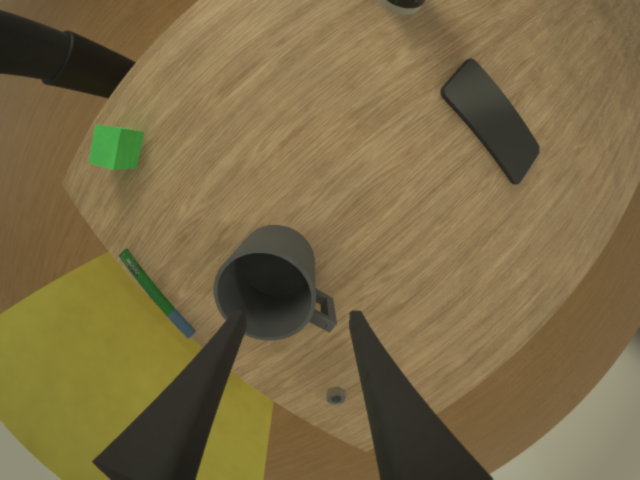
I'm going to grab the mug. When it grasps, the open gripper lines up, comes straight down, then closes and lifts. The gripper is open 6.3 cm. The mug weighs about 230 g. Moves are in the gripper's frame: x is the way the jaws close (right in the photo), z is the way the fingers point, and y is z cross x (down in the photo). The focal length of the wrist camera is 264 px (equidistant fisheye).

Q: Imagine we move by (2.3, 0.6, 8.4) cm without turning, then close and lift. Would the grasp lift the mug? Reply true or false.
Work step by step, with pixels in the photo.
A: Open fingertips: (293, 274) and (362, 274)
Their height above the table: 5.3 cm
Way in: clear.
The fingers overlap it by 3.1 cm from their tips.
Width at the pads: 0.4 cm
Once gripped, the pads press on it head-on.
Weight: about 230 g
Center of mass: (276, 278), 3.7 cm horizontally from the middle of where it's gripped
The pads can hold that.
Answer: true

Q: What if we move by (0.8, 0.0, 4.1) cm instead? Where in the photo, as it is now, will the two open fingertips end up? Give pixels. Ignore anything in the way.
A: (268, 290) and (353, 289)

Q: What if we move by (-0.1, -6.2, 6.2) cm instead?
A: (257, 203) and (340, 202)
